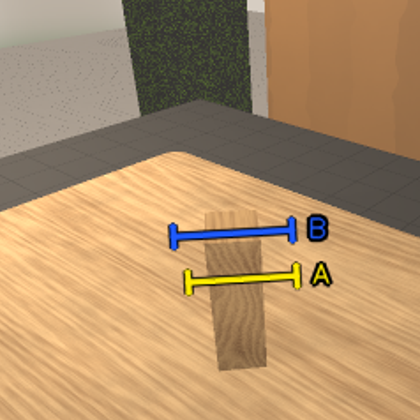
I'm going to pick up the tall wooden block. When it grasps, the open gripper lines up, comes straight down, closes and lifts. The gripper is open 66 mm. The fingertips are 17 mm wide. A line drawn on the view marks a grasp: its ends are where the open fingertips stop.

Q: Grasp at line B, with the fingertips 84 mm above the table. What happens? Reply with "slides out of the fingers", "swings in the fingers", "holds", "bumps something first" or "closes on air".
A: holds
